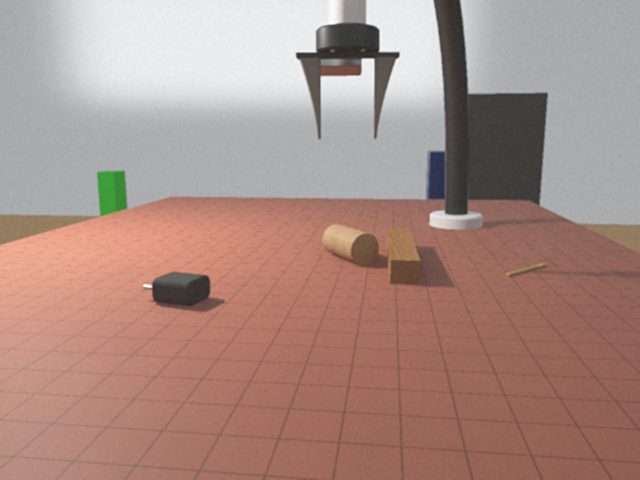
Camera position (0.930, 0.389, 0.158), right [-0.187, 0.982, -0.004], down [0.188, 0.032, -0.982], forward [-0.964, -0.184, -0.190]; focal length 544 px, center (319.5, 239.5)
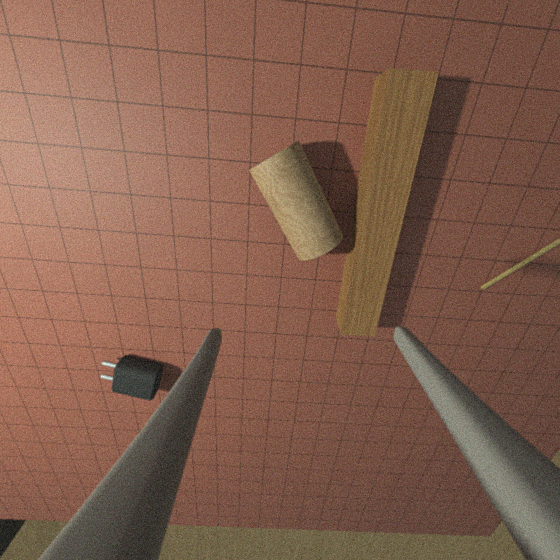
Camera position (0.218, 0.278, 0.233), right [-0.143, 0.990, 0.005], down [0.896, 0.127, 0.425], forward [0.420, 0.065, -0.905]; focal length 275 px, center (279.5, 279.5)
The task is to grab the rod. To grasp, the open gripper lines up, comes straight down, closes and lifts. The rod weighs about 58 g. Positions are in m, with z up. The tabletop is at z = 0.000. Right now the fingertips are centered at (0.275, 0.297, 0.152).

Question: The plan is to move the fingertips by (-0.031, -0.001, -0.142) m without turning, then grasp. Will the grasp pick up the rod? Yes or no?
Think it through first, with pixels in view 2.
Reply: Open fingertips: (257, 191) and (336, 190)
Their height above the table: 0.010 m
Way in: clear.
The fingers overlap it by 0.030 m from their tips.
Width at the pads: 0.046 m
Once gripped, the pads press on it about 25° from head-on.
Weight: about 58 g
Center of mass: (298, 203), 0.009 m horizontally from the middle of where it's gripped
The pads can hold that.
Answer: Yes

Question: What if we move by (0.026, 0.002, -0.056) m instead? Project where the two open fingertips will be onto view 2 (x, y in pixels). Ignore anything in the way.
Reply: (240, 312) and (346, 311)

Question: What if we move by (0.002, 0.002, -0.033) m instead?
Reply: (239, 295) and (371, 294)
